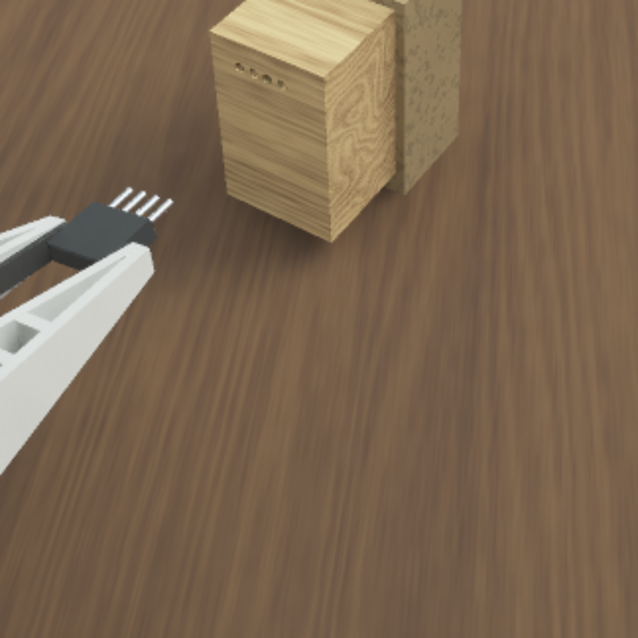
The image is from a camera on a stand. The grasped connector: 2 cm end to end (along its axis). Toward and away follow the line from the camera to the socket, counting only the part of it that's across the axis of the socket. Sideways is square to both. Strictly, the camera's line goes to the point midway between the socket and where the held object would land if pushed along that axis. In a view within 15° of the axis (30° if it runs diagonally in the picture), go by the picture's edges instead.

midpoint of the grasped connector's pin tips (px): (150, 196)
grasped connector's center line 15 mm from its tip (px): (96, 245)
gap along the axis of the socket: 37.1 mm
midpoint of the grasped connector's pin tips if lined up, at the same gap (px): (142, 182)
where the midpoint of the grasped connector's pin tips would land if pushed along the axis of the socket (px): (266, 88)
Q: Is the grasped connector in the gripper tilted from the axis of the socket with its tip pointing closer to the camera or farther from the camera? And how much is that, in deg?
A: closer, 1 degree
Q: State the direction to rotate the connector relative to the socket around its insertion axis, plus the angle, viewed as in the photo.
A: clockwise, 13°
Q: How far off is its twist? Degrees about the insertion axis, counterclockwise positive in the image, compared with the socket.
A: +13
